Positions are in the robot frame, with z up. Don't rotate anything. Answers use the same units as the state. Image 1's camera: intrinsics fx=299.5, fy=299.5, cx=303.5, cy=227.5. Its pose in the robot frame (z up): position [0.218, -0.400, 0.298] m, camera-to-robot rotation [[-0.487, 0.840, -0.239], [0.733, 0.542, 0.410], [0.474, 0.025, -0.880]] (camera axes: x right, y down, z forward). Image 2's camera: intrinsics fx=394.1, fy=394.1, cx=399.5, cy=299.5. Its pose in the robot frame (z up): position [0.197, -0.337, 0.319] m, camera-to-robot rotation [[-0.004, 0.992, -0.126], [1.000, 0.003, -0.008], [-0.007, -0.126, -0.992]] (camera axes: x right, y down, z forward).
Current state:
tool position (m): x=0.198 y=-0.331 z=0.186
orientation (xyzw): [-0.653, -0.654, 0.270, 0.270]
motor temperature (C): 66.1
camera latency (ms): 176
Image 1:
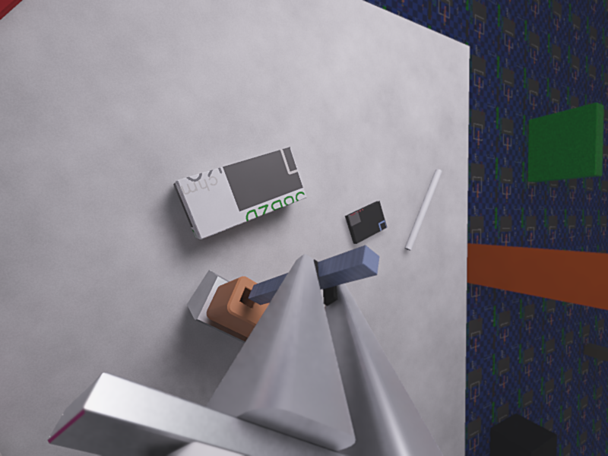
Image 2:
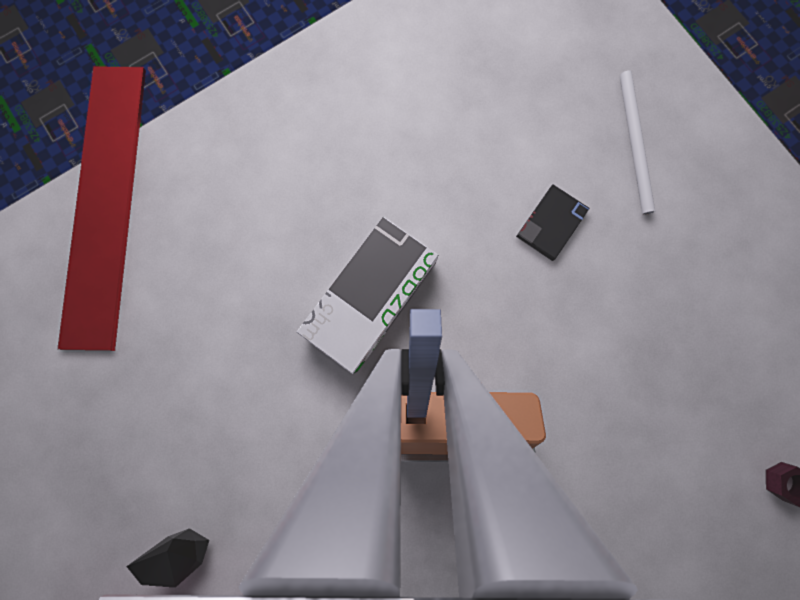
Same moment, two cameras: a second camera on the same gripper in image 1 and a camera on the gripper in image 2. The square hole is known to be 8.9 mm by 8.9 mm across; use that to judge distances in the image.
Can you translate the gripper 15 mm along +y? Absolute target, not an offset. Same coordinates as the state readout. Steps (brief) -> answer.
Now at x=0.198 y=-0.331 z=0.186
Move by x=0.000 y=0.015 z=0.000
x: 0.198 + 0.000 = 0.198
y: -0.331 + 0.015 = -0.316
z: 0.186 + 0.000 = 0.186
Answer: x=0.198 y=-0.316 z=0.186
